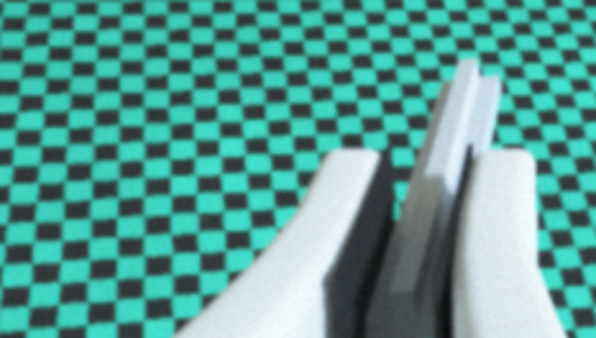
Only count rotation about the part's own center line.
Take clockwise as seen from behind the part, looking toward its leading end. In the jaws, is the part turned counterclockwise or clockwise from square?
counterclockwise
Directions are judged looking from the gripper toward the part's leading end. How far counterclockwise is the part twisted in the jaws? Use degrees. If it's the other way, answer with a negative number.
6
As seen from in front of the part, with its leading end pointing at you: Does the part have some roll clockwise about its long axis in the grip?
yes
